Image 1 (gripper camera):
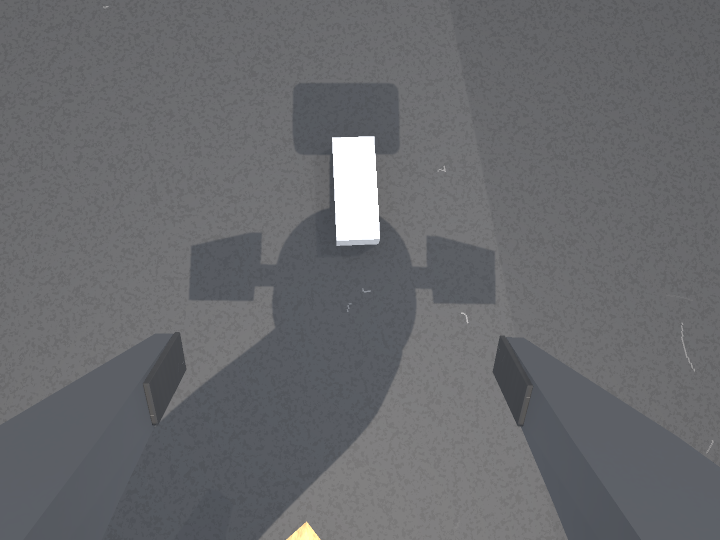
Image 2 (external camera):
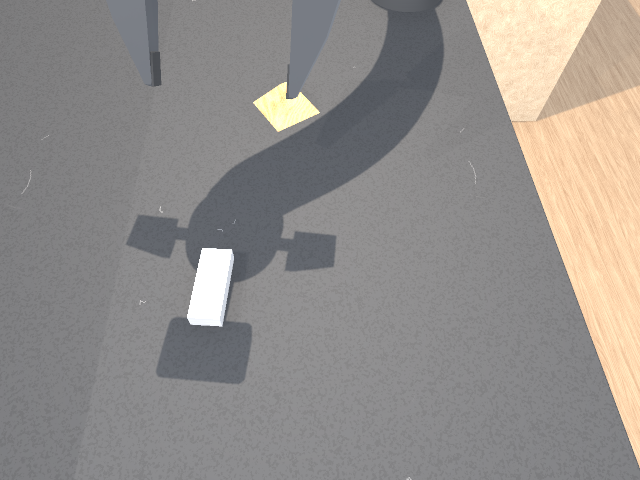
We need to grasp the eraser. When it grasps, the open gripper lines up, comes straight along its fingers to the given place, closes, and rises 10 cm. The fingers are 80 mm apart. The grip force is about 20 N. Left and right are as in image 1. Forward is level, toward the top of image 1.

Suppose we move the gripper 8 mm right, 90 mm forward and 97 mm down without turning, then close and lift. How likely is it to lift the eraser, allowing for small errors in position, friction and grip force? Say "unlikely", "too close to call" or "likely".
too close to call
